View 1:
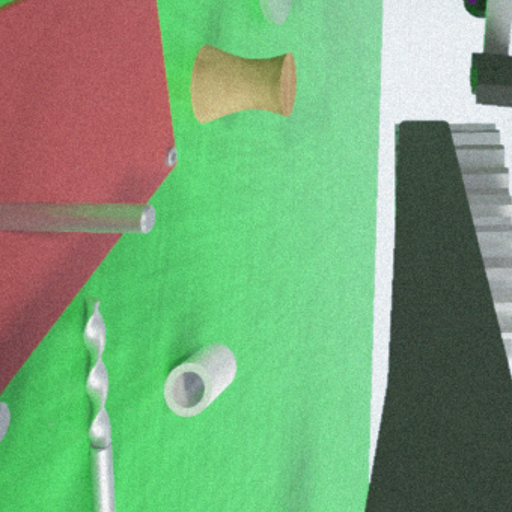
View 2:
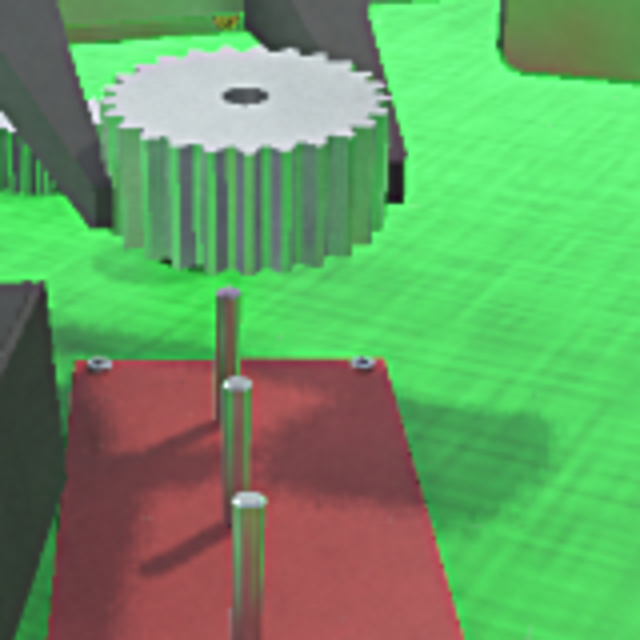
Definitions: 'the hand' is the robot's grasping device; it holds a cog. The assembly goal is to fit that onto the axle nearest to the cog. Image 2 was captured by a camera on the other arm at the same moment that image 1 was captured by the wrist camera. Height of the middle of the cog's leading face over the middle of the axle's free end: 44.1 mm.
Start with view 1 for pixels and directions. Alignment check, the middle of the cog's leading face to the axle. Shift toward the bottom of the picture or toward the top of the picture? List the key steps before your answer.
Leading end at (394, 241), axle at (150, 218)
Gap along the axis ≈ 44.1 mm
Pushed straight on, it lands at (142, 235)
Its miss has a component of 16.7 px toward the bottom of the picture
Scale that way ≈ 6.03 px/mm
Offset = 16.7 / 6.03 = 2.8 mm
Final answer: Up

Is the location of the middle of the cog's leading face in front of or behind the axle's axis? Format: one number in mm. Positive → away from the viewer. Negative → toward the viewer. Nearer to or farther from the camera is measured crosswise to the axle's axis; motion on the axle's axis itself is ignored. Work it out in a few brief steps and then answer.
View 1: leading end at (394, 241), axle at (150, 218)
View 2: leading end at (245, 213), axle at (249, 497)
Let g be the gap along the axis, d the offset away from view 1's camera, and s the offset downward in view 1
s ≈ 2.8 mm
In view 1 it looks 39.6 mm out along the axis: 0.92 g + 0.4 d = 39.6
In view 2 it looks 40.3 mm out along the axis: 0.88 g - 0.4 d + 0.25 s = 40.3
Solving: g = 44.0 mm, d = -2.2 mm
Final answer: -2.2

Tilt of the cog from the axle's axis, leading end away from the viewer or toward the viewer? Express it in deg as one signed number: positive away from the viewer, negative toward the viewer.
-5

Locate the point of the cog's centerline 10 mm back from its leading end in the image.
(452, 240)

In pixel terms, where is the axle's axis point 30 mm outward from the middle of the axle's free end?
(316, 222)

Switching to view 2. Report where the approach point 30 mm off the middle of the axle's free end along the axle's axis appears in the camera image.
(252, 313)

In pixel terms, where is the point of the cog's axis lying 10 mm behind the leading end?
(245, 147)

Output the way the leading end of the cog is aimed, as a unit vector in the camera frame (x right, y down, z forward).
[0.00, 0.85, 0.53]

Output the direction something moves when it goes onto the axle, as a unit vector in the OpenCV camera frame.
[-0.01, 0.89, 0.45]

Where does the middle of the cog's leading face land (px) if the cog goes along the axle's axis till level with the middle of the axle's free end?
(241, 487)

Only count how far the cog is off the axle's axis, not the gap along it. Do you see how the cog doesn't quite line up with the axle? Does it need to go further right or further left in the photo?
It needs to go further right.

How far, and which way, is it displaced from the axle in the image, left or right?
1.2 mm left
